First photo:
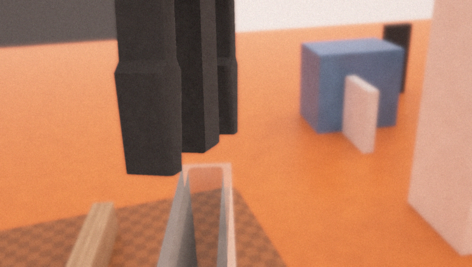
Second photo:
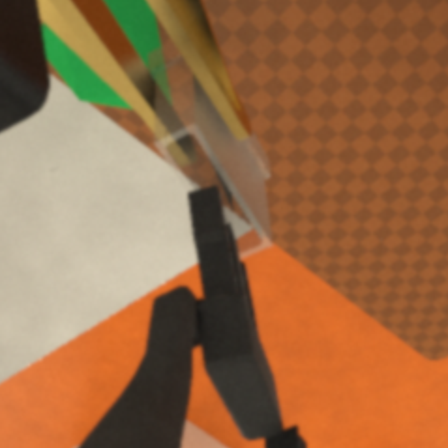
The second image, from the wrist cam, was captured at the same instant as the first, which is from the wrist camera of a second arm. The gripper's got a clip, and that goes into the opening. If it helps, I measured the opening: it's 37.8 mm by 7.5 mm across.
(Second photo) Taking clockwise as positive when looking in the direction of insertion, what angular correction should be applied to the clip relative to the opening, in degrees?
-14°
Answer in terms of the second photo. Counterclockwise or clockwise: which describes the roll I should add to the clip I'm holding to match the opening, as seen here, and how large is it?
Counterclockwise, 14°.
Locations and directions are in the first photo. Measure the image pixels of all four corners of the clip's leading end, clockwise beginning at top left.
(124,174), (206,131), (238,131), (172,176)
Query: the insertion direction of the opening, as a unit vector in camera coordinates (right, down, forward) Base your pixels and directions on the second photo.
[-0.06, -0.77, 0.63]
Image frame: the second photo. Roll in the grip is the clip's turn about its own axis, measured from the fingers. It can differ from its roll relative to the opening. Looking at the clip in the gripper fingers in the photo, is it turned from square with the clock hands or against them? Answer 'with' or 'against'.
with
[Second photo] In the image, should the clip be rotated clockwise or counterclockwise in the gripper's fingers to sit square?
counterclockwise
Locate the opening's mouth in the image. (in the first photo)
(198,217)
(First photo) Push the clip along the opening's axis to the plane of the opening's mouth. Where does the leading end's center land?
(199,217)
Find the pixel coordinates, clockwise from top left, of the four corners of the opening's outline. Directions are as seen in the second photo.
(163,145), (192,131), (264,243), (238,254)
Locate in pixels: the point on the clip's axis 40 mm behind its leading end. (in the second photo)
(245,385)
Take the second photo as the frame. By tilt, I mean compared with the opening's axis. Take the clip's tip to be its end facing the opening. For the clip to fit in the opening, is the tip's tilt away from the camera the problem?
No
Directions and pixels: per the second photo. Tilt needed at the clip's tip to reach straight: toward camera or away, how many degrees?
Away, 13°
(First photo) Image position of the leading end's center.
(193,148)
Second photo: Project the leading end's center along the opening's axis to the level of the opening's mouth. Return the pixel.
(217,198)
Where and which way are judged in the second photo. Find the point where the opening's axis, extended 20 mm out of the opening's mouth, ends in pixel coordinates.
(220,252)
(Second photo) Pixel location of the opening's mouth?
(217,197)
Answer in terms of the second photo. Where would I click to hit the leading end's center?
(219,233)
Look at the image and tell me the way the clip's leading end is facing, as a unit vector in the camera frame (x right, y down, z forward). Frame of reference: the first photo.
[0.03, 0.98, 0.18]
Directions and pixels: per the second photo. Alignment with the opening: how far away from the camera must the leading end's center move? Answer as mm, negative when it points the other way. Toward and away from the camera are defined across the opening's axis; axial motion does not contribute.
0.0
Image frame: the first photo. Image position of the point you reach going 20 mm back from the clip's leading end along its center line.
(187,24)
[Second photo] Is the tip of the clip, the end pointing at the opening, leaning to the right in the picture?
No
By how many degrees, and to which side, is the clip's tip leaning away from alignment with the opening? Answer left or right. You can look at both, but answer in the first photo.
2 degrees, left
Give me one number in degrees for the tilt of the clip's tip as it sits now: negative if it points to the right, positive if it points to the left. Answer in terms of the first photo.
+2°
